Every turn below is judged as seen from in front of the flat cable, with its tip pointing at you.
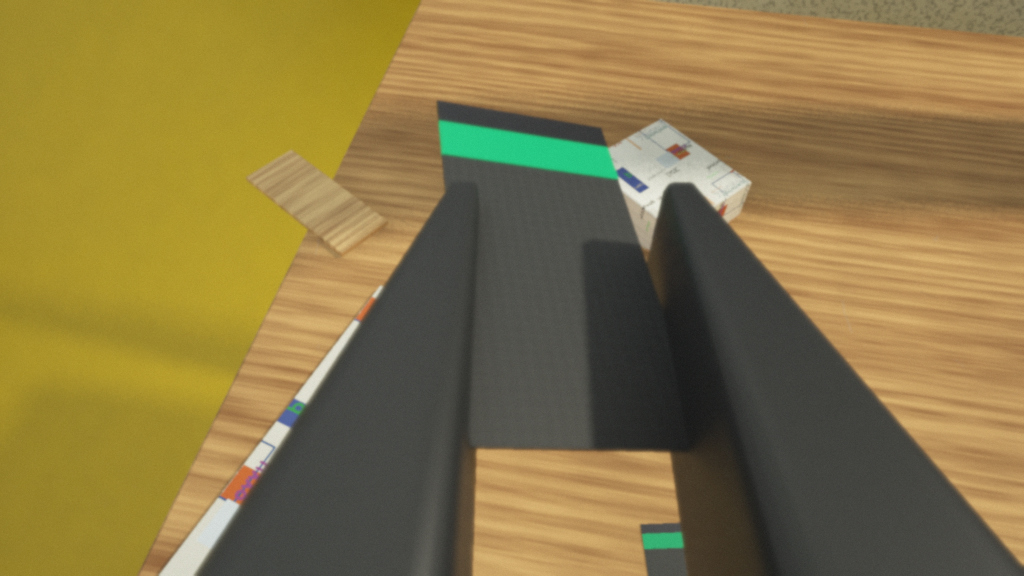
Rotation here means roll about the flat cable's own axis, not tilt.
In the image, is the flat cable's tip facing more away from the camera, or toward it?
Away
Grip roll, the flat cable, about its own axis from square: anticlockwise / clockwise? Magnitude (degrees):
16° anticlockwise
